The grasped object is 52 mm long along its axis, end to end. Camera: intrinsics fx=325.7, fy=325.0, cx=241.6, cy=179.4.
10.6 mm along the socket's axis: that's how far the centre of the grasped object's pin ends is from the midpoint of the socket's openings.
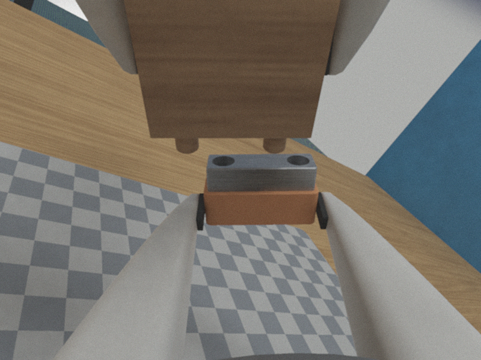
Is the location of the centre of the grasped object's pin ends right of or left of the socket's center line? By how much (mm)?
10 mm left

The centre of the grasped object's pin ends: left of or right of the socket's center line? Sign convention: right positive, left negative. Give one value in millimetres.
-10

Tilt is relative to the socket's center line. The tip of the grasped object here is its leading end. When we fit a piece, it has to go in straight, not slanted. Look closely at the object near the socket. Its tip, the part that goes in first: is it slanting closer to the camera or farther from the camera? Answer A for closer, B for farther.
B

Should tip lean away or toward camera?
toward

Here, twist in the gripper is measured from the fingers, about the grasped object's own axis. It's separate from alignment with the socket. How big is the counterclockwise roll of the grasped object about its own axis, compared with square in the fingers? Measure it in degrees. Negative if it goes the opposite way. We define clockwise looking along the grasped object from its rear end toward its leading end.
+5

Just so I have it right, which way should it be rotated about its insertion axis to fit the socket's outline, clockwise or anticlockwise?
Clockwise

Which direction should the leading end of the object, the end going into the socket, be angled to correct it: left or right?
right

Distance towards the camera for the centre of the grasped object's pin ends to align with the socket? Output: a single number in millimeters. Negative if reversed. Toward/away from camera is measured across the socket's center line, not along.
-12

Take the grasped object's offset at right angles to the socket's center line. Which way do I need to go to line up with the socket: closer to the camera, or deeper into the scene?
Deeper into the scene.
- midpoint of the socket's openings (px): (260,160)
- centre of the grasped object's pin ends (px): (231,148)
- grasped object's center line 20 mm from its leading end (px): (231,89)
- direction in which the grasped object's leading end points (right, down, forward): [-0.03, 0.74, 0.67]
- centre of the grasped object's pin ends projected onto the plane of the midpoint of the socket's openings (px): (231,177)
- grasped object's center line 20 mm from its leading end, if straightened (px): (229,84)
